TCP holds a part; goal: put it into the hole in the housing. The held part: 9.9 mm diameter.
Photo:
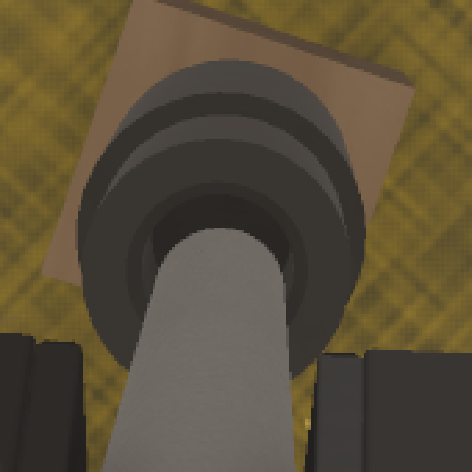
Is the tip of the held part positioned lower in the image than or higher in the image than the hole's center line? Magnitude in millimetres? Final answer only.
0.0 mm
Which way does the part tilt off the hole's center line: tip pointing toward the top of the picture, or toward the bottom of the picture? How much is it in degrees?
1° down
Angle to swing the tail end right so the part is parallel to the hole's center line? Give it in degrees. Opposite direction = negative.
0
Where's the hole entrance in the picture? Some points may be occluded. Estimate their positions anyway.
(217, 271)
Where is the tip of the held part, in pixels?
(219, 291)
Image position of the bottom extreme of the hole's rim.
(218, 346)
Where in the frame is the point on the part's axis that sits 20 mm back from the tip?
(213, 346)
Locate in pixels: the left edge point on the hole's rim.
(140, 273)
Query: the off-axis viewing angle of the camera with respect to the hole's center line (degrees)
11
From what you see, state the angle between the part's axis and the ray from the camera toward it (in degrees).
11
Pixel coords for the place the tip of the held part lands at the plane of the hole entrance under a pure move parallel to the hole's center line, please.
(222, 271)
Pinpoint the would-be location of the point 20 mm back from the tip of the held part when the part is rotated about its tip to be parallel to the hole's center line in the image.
(213, 350)
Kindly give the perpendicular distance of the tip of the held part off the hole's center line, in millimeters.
0.4
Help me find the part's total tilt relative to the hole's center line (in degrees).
1
